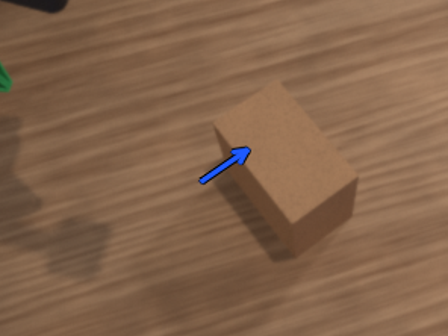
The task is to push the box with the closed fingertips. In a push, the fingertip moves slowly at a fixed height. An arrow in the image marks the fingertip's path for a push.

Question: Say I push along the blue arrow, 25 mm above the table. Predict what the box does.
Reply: It slides, and turns clockwise by about 15° (seen from above).
